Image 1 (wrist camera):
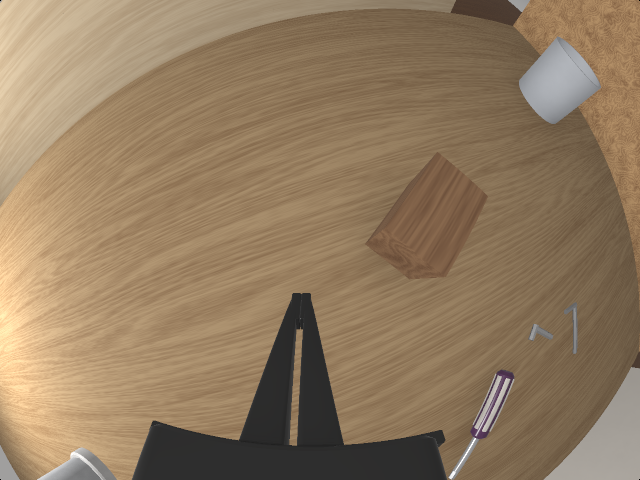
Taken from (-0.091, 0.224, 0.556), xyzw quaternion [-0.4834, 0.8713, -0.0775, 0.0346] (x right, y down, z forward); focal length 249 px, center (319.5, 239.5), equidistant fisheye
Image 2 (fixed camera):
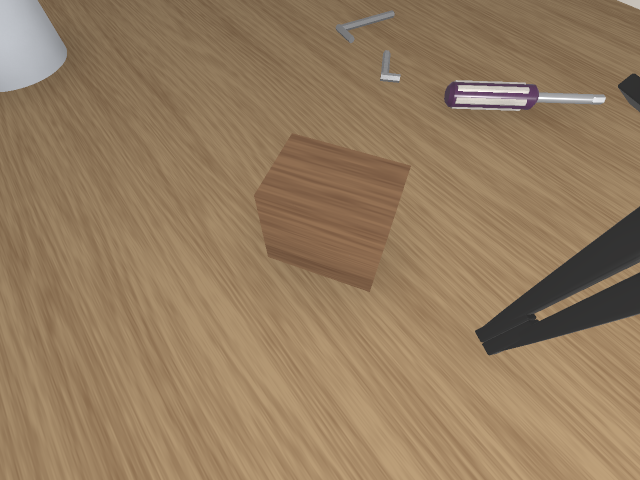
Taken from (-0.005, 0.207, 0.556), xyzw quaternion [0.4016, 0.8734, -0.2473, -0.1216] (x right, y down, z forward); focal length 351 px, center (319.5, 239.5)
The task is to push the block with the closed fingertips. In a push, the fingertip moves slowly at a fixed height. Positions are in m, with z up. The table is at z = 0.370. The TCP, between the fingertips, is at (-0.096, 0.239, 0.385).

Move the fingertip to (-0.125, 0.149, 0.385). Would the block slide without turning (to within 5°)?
No

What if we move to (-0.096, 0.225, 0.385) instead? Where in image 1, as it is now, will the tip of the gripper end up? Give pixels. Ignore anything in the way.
(318, 288)
